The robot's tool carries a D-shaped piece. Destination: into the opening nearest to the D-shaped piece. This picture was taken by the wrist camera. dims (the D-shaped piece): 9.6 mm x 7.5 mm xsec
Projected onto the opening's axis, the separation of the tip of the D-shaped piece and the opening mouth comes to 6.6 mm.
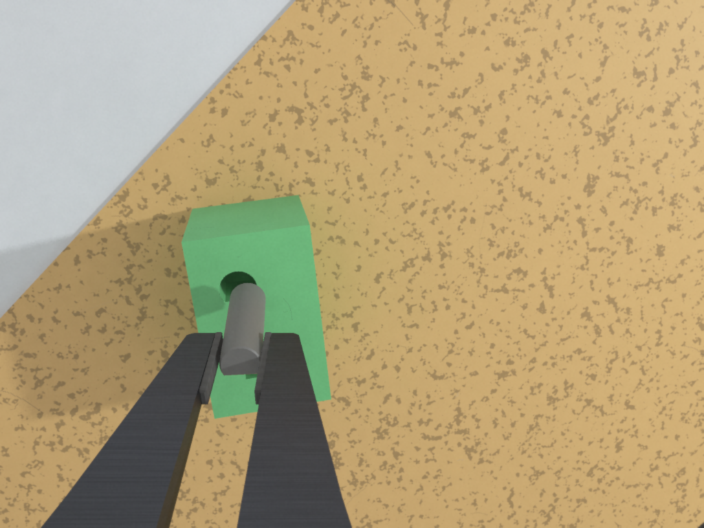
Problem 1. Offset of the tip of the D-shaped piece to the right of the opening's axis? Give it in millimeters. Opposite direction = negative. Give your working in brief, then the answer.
Tip at (248, 298), opening at (238, 289)
Gap along the axis ≈ 6.6 mm
Pushed straight in, it lands at (247, 290)
Its miss has a component of 9.7 px to the right
Scale that way ≈ 3.62 px/mm
Offset = 9.7 / 3.62 = 2.7 mm
=> 2.7

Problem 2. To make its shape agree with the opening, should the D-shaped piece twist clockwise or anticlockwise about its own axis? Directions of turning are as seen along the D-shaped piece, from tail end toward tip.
Anticlockwise

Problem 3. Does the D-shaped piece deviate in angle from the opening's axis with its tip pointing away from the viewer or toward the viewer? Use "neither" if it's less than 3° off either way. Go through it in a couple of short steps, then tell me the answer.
Tip at (248, 298)
30 mm back along its center line: (241, 357)
If it were straight, that would be at (248, 343)
The difference has a component of 13.9 px away from the viewer
At about 4.0 px/mm, that's 13.9 / 4.0 = 3.5 mm
Its tail end leans asin(3.5 / 30) = 7° that way, so its tip points toward the viewer
=> Toward

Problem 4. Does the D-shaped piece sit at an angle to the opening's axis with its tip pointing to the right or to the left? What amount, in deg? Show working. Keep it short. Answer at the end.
Tip at (248, 298)
30 mm back along its center line: (241, 357)
If it were straight, that would be at (248, 343)
The difference has a component of 7.3 px to the left
At about 4.41 px/mm, that's 7.3 / 4.41 = 1.7 mm
Its tail end leans asin(1.7 / 30) = 3° that way, so its tip points to the right
=> Right, 3°
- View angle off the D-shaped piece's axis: 27°
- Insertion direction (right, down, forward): [-0.15, -0.30, 0.94]
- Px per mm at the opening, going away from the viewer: 3.4
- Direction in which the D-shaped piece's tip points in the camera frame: [-0.09, -0.40, 0.91]
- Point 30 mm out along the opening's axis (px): (237, 331)
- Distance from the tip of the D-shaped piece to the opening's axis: 2.7 mm
